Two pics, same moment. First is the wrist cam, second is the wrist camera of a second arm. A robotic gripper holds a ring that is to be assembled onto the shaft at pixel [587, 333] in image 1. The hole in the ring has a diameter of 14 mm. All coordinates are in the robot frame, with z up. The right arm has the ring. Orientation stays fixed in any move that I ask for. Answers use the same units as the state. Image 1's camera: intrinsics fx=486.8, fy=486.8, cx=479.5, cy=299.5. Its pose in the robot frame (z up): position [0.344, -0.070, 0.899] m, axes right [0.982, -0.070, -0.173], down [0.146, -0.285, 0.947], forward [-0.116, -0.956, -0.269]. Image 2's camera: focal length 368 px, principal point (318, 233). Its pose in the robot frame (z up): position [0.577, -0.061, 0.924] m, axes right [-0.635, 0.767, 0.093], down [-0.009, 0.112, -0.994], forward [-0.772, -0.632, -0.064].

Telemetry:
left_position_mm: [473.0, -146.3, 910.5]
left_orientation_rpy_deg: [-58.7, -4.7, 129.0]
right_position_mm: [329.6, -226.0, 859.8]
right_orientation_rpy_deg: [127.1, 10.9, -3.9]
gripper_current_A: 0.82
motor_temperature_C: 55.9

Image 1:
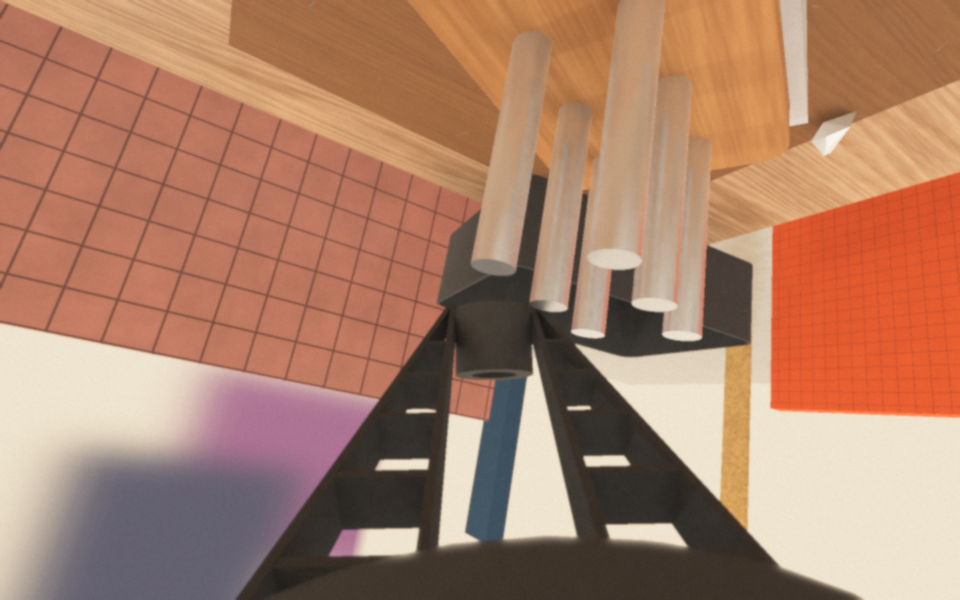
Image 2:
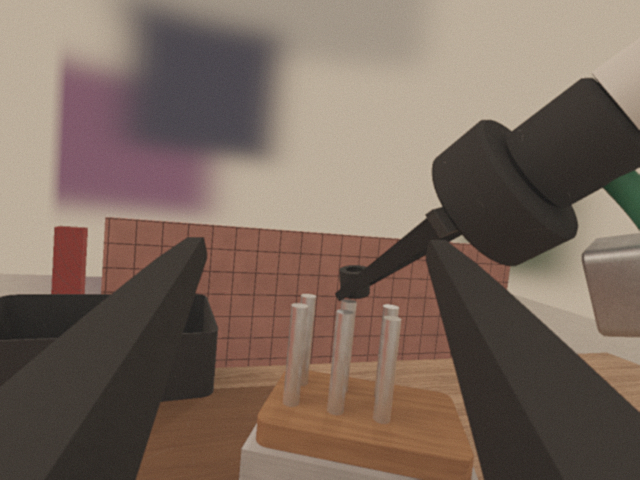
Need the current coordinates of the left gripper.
[473.0, -146.3, 910.5]
